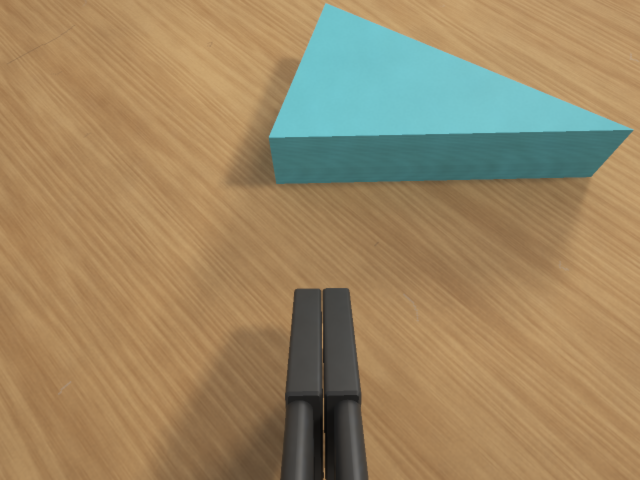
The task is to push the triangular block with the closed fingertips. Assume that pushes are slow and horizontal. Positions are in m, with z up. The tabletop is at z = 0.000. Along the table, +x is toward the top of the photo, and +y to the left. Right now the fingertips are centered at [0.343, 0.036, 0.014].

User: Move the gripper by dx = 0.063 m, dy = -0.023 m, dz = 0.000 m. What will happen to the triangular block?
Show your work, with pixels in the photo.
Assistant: The push goes from [322, 327] to [397, 122].
In the photo, it goes mostly up.
The center of mass is at [398, 111]. Projected to the push's height, it's at [399, 105].
The push's line passes through the center of mass.
Pushing up, through the center of mass, slides it with almost no turn.
Answer: It slides along with almost no turn.
